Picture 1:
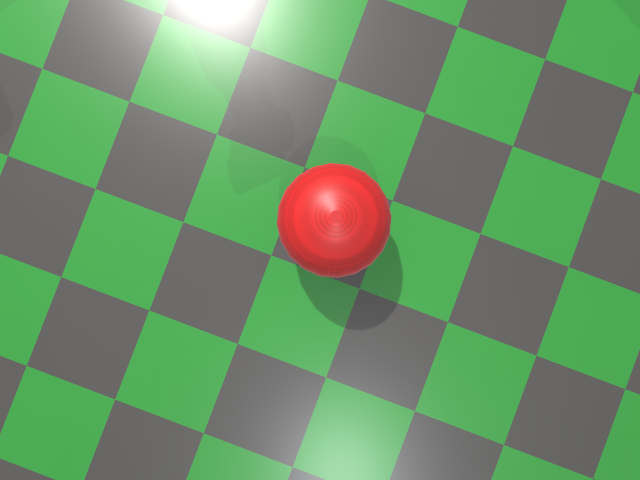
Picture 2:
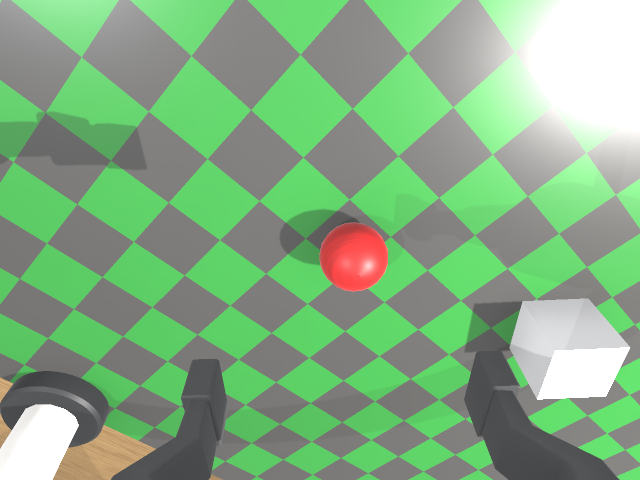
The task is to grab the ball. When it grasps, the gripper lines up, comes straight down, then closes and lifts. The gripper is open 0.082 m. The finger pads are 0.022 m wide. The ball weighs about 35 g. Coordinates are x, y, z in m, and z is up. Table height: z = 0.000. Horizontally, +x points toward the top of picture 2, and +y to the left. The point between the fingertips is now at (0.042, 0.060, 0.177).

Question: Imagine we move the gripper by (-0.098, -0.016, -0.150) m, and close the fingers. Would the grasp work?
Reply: No.
